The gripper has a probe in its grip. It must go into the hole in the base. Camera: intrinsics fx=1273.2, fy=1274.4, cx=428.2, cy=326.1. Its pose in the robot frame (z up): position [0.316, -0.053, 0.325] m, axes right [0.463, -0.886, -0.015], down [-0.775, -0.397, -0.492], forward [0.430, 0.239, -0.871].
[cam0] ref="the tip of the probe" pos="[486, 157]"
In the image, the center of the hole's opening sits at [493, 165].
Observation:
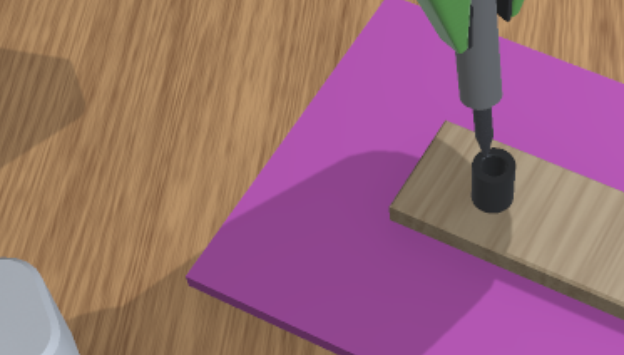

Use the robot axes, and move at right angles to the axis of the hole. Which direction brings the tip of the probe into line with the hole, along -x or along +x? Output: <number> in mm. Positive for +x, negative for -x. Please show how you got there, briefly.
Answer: Move right ≈ 2.4 mm, along [0.41, -0.91, 0.00]
Move to the far side ≈ -2.6 mm, along [0.91, 0.41, 0.00]
x: 2.4 × 0.41 + -2.6 × 0.91 = -1.4 mm
Answer: -1.4

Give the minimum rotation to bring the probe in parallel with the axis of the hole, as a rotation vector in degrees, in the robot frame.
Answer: [10, -8, 0]

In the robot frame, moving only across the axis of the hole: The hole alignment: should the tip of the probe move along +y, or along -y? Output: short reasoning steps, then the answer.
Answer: Move right ≈ 2.4 mm, along [0.41, -0.91, 0.00]
Move to the far side ≈ -2.6 mm, along [0.91, 0.41, 0.00]
y: 2.4 × -0.91 + -2.6 × 0.41 = -3.2 mm
Answer: -y

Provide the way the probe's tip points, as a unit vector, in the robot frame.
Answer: [-0.15, -0.17, -0.97]

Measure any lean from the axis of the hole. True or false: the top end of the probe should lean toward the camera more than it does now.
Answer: True

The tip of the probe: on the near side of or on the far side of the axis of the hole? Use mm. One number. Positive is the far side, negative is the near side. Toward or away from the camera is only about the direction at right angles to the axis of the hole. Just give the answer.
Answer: 2.6

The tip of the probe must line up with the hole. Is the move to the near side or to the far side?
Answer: near side

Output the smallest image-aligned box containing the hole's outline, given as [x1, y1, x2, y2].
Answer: [481, 155, 506, 175]

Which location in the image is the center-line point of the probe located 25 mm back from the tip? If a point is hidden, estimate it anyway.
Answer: [480, 87]

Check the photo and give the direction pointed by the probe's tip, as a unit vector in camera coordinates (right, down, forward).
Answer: [0.10, 0.66, 0.75]

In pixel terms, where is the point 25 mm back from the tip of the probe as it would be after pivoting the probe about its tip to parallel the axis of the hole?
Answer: [488, 101]

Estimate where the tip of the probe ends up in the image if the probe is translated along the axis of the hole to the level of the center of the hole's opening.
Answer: [486, 157]
